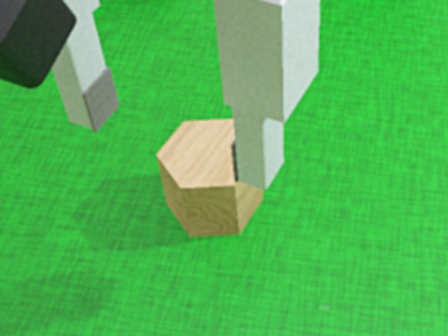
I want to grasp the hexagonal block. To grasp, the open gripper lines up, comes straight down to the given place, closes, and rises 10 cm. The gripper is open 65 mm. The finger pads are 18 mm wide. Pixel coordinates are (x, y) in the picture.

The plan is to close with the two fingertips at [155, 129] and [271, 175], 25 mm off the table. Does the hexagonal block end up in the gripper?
Yes
